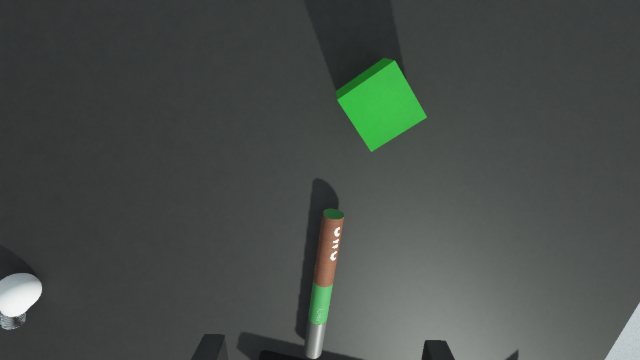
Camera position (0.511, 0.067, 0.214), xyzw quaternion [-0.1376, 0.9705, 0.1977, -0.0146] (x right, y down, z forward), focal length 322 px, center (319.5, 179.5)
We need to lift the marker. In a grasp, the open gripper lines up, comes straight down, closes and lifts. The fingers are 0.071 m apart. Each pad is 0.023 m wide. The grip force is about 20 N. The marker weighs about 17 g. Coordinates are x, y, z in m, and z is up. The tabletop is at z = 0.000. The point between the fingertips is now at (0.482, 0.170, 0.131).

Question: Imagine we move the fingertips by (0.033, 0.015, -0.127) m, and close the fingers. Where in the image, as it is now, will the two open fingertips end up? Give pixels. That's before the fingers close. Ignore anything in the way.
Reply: (231, 207) and (326, 209)

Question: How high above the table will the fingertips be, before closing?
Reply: 0.003 m

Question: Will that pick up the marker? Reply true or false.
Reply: false
